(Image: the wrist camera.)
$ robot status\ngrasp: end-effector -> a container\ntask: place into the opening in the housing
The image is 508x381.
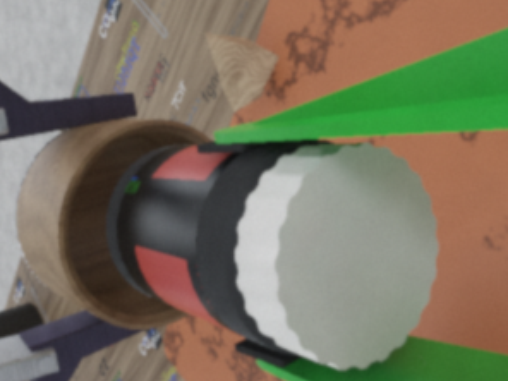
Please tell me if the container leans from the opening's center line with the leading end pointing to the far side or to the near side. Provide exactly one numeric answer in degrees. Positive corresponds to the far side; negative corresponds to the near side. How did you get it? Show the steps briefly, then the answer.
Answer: Leading end at [176, 221]
50 mm back along its center line: [284, 241]
If it were straight, that would be at [300, 251]
The difference has a component of 16.6 px to the near side
At about 3.27 px/mm, that's 16.6 / 3.27 = 5.1 mm
Its tail end leans asin(5.1 / 50) = 6° that way, so its leading end points to the far side
Answer: 6

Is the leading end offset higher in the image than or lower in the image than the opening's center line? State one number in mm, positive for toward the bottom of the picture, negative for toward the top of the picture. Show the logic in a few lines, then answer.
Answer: Leading end at [176, 221], opening at [159, 224]
Gap along the axis ≈ 3.6 mm
Pushed straight in, it lands at [169, 219]
Its miss has a component of 7.0 px toward the top of the picture
Scale that way ≈ 3.51 px/mm
Offset = 7.0 / 3.51 = 2.0 mm
Answer: -2.0

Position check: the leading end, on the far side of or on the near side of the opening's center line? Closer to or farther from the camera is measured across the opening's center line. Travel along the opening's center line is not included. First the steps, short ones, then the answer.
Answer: Leading end at [176, 221], opening at [159, 224]
Gap along the axis ≈ 3.6 mm
Pushed straight in, it lands at [169, 219]
Its miss has a component of 8.3 px to the far side
Scale that way ≈ 2.95 px/mm
Offset = 8.3 / 2.95 = 2.8 mm
Answer: Far side

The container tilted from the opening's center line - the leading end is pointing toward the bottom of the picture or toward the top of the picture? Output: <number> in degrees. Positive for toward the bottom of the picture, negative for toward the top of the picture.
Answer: 1

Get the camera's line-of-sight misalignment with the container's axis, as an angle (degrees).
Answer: 28°

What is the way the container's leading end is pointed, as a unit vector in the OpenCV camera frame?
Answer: [-0.56, -0.01, 0.83]
